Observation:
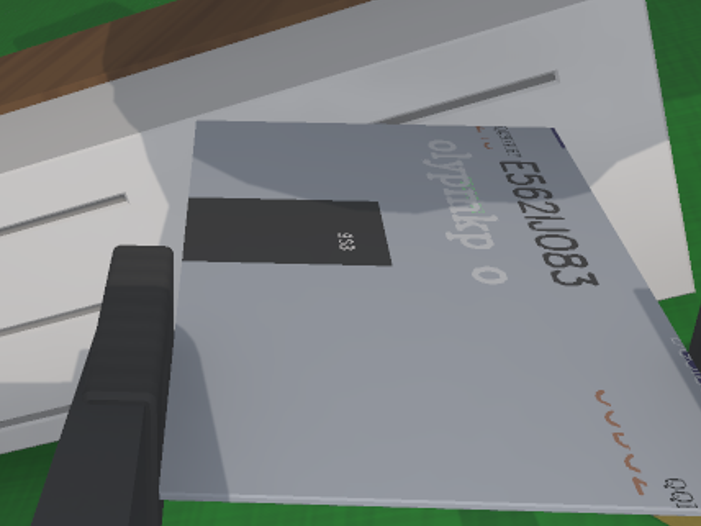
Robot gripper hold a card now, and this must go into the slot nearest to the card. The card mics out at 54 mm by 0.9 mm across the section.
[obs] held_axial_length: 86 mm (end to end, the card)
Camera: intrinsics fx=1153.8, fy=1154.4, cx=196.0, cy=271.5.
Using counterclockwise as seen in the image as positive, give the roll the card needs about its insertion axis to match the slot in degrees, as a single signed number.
20

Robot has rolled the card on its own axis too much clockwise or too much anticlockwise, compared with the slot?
clockwise

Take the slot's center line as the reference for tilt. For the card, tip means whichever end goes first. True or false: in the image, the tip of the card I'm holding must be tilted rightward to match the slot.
True

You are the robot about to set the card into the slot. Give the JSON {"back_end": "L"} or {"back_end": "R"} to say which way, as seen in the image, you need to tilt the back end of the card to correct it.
{"back_end": "L"}

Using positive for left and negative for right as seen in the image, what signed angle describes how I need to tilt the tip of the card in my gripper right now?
-3°

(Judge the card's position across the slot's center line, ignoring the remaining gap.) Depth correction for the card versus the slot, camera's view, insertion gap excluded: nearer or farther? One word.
farther

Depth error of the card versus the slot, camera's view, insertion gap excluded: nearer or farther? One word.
nearer

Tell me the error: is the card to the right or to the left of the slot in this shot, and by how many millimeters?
To the left, 2 millimeters

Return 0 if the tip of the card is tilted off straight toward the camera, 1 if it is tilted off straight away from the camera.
0
